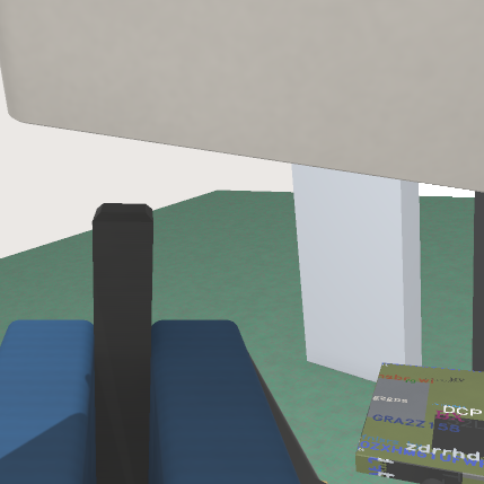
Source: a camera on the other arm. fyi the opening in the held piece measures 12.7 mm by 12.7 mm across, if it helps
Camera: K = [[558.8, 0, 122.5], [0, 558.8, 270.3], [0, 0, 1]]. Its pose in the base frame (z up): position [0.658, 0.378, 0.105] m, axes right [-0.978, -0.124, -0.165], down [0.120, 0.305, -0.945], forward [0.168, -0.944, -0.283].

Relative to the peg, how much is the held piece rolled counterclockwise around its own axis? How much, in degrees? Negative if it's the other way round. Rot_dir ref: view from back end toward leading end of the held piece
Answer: -13
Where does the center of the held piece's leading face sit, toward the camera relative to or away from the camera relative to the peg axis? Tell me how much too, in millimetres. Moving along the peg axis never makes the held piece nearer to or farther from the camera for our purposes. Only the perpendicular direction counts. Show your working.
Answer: Leading end at (277, 39), peg at (123, 207)
Gap along the axis ≈ 16.1 mm
Pushed straight on, it lands at (263, 208)
Its miss has a component of 3.7 px away from the camera
Scale that way ≈ 2.01 px/mm
Offset = 3.7 / 2.01 = 1.8 mm
So: Away, 1.8 mm
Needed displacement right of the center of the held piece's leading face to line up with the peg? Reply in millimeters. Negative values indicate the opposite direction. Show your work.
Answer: Leading end at (277, 39), peg at (123, 207)
Gap along the axis ≈ 16.1 mm
Pushed straight on, it lands at (263, 208)
Its miss has a component of 139.2 px right
Scale that way ≈ 9.8 px/mm
Offset = 139.2 / 9.8 = 14.2 mm
So: -14.2
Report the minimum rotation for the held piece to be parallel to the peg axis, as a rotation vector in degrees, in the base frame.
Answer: [28, 4, 5]
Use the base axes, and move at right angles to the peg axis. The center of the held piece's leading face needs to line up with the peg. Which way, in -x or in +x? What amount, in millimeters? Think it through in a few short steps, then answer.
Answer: Move right ≈ -14.2 mm, along [-0.99, 0.00, -0.17]
Move away from the camera ≈ -1.8 mm, along [0.00, -1.00, 0.01]
x: -14.2 × -0.99 + -1.8 × 0.0 = 14.1 mm
So: +x, 14.1 mm
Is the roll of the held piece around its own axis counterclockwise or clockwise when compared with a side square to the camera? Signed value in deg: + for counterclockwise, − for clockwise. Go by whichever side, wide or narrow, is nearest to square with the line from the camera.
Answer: 1
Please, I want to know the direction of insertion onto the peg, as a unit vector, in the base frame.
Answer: [0.17, -0.01, -0.99]
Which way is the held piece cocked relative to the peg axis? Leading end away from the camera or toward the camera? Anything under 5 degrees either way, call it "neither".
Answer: Away
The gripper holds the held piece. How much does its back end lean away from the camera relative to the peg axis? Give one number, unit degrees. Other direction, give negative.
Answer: -29
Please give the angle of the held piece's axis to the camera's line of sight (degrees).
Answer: 66 degrees
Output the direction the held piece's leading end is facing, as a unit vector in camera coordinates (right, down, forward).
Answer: [0.00, 0.68, 0.74]
